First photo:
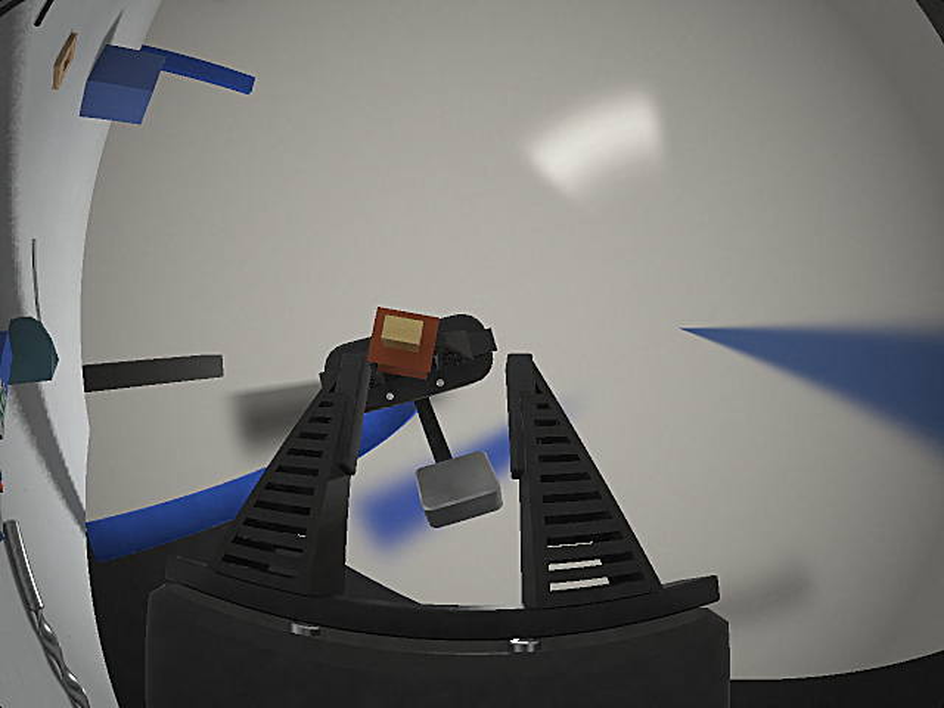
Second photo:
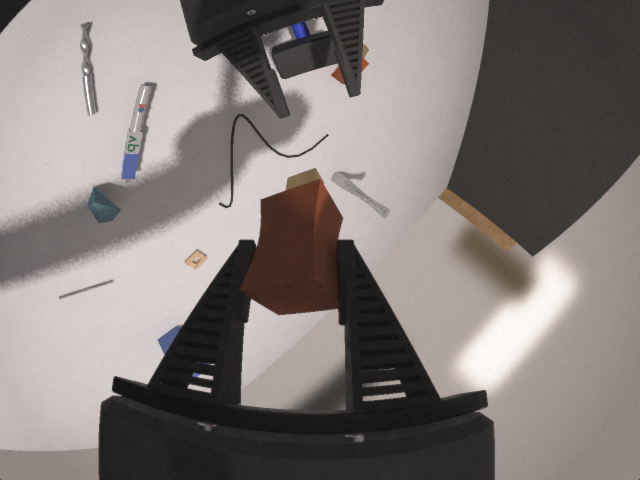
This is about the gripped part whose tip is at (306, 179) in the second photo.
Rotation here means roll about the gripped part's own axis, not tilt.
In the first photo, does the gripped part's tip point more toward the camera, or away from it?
toward

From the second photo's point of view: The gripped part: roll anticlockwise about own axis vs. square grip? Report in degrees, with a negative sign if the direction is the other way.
24.6

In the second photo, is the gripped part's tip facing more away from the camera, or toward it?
away
